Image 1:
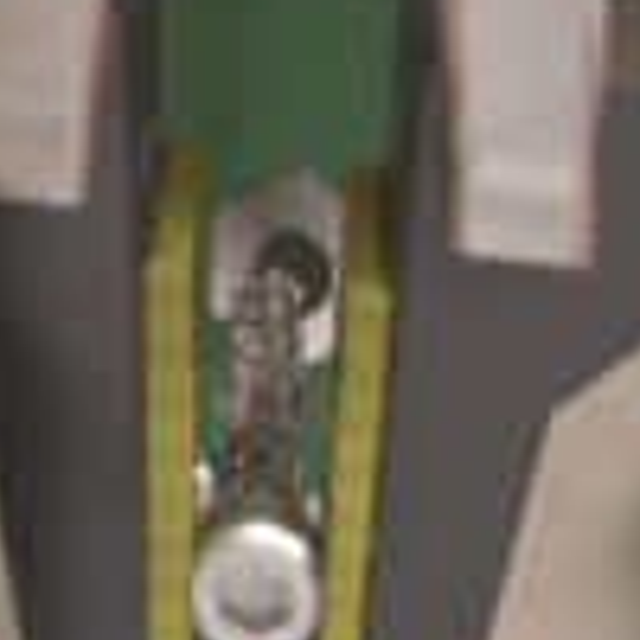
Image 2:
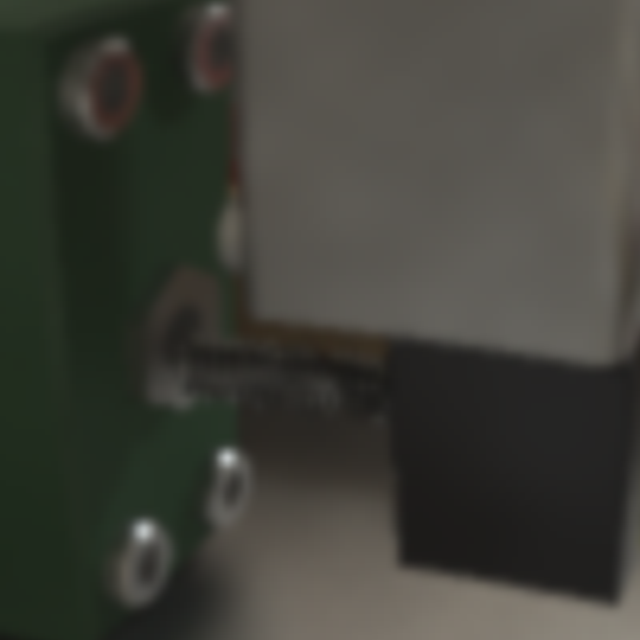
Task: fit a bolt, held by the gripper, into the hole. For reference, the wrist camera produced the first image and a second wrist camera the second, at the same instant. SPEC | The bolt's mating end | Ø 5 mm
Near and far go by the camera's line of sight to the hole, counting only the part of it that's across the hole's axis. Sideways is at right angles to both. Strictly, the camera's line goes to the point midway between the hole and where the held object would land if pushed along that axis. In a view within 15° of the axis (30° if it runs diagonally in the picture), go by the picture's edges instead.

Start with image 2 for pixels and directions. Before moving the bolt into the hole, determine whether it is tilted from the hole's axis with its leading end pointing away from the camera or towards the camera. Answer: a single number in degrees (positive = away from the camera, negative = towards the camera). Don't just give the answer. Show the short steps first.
Leading end at [190, 366]
10 mm back along its center line: [311, 380]
If it were straight, that would be at [305, 384]
The difference has a component of 5.0 px away from the camera
At about 5.97 px/mm, that's 5.0 / 5.97 = 0.8 mm
Its back end leans asin(0.8 / 10) = 5° that way, so its leading end points towards the camera
=> -5
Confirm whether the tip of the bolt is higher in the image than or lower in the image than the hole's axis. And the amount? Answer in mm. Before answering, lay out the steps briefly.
Leading end at [190, 366], hole at [183, 337]
Gap along the axis ≈ 1.4 mm
Pushed straight in, it lands at [174, 363]
Its miss has a component of 27.7 px down in the image
Scale that way ≈ 13.02 px/mm
Offset = 27.7 / 13.02 = 2.1 mm
=> Lower, 2.1 mm
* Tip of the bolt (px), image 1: [266, 306]
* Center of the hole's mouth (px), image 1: [293, 275]
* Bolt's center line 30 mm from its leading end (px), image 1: [257, 542]
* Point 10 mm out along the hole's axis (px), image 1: [276, 340]
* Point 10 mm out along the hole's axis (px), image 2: [298, 354]
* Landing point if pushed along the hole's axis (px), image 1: [269, 297]
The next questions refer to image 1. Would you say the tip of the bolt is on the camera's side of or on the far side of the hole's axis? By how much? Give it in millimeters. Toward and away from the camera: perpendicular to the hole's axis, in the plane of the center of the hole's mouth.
Far side, 1.9 mm
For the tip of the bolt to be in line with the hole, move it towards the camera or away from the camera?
Towards
